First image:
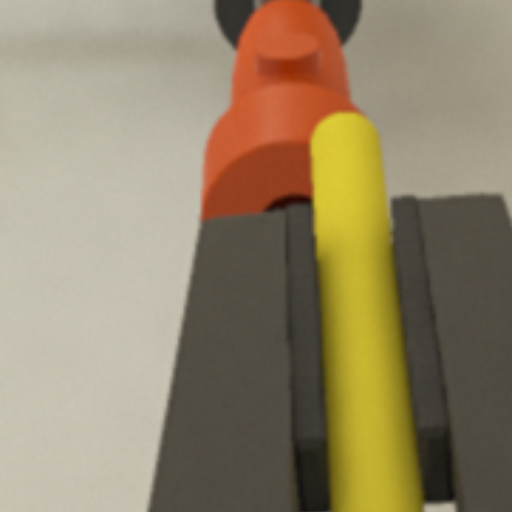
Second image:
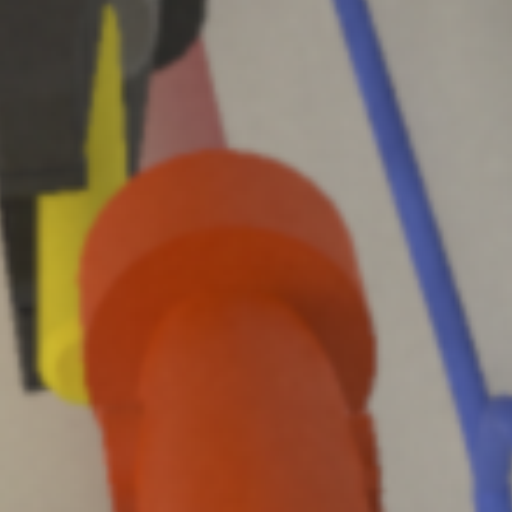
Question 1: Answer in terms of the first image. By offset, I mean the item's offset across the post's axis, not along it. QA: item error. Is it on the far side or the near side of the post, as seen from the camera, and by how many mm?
Far side, 9 mm
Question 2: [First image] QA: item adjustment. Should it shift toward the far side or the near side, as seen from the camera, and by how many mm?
Near side, 9 mm
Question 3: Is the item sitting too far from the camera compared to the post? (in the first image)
Yes
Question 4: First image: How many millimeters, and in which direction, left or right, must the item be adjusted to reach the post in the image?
5 mm, right
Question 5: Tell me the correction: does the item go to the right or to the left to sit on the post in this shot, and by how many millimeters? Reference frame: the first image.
To the right, 5 millimeters
